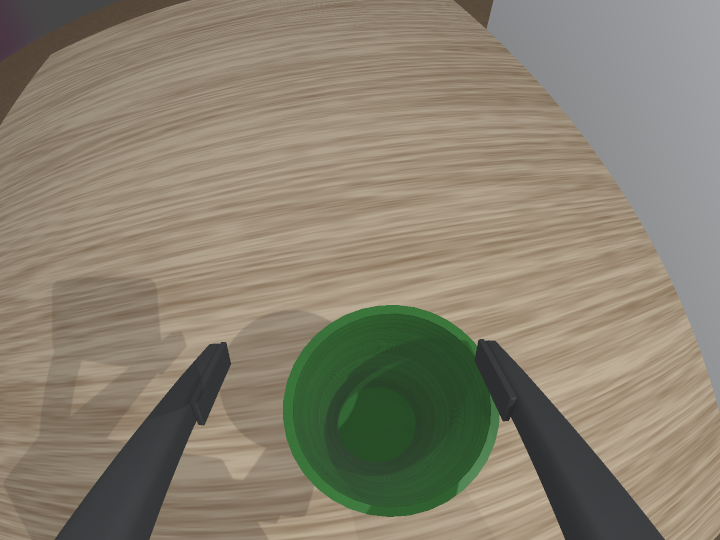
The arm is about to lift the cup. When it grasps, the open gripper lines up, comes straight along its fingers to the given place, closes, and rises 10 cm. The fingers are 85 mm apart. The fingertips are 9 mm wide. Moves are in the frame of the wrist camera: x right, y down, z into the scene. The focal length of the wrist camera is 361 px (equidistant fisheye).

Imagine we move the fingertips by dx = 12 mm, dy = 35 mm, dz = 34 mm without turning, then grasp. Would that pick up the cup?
Yes
